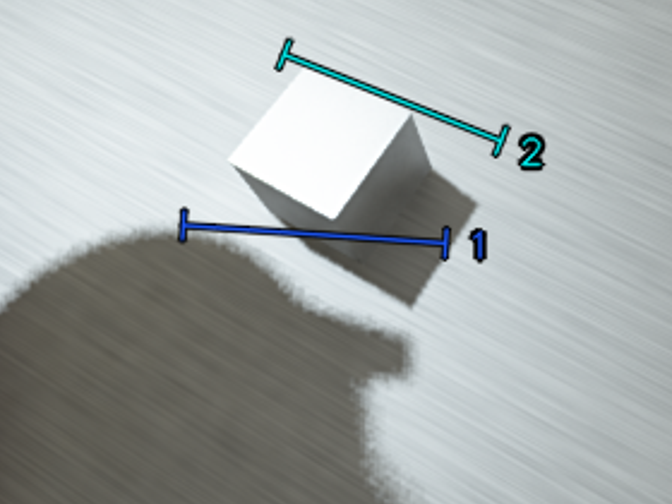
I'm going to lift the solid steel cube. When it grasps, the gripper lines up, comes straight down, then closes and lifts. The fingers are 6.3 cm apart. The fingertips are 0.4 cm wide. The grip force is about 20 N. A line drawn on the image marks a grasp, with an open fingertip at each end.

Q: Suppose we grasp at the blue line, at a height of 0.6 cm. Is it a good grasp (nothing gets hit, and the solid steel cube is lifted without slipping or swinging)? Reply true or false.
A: false
